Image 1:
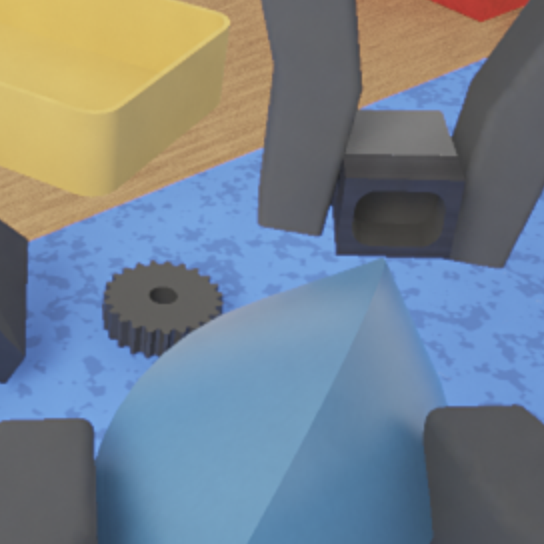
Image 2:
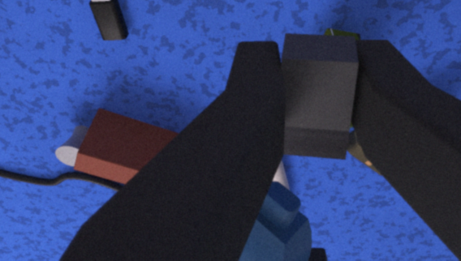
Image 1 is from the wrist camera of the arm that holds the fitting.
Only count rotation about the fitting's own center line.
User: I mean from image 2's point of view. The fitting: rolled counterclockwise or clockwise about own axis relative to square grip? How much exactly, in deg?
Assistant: Clockwise, 31°
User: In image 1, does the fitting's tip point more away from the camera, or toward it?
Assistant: Away
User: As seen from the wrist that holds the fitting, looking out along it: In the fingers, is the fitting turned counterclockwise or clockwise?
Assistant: Counterclockwise
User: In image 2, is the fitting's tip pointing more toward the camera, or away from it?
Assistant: Toward
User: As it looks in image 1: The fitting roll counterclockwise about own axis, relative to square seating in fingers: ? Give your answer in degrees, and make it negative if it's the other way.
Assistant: 31
